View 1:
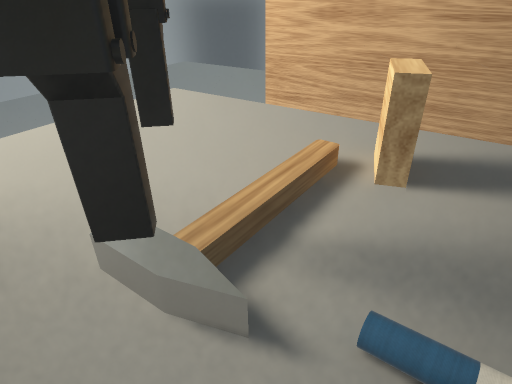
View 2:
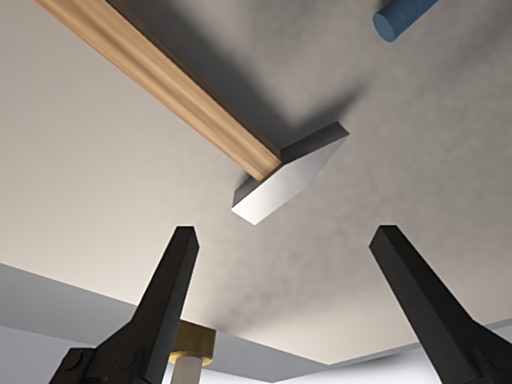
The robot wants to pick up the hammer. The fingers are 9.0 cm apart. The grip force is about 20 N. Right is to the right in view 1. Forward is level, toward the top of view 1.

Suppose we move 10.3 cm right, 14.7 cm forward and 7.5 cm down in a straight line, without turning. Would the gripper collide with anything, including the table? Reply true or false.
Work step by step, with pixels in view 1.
Path of the gripper's tip: (146, 162) to (321, 166)
Height above the table: 6.9 cm to -0.6 cm
After 12.7 cm, the body of the gripper hits the tall wooden block at (426, 70).
Answer: true
